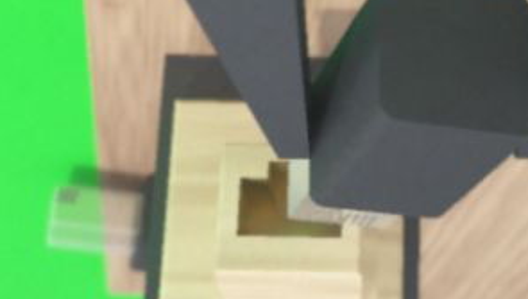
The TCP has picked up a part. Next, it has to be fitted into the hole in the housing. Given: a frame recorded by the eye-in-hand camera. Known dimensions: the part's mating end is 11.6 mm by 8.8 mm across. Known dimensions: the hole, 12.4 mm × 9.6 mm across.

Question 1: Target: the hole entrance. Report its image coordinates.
[290, 207]

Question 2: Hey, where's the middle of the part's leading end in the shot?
[336, 197]

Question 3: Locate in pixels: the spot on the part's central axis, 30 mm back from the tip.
[427, 91]

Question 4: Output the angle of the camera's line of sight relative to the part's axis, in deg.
26 degrees

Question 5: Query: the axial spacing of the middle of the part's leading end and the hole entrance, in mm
2.7 mm

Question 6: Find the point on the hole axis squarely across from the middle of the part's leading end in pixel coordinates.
[289, 199]

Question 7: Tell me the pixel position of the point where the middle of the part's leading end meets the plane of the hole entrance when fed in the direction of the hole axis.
[336, 205]

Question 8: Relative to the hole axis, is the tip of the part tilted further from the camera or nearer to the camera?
further

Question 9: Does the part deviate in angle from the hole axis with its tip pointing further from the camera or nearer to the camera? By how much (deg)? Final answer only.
further, 2 degrees

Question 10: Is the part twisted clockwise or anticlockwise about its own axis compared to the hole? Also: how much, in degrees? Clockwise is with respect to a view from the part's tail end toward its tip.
anticlockwise, 1 degree

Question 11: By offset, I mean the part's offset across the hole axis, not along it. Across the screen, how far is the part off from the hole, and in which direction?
5.5 mm to the right

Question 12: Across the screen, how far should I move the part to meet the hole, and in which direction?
5.5 mm to the left
